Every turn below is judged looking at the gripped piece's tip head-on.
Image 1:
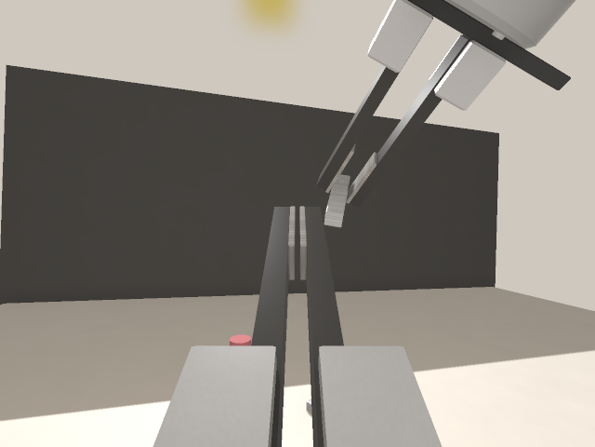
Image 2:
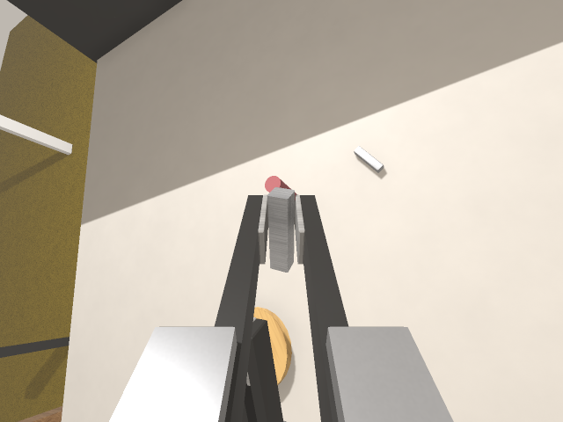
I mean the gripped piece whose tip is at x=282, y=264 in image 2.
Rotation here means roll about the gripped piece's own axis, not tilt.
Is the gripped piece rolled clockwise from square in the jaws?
No

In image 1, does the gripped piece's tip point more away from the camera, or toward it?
Toward
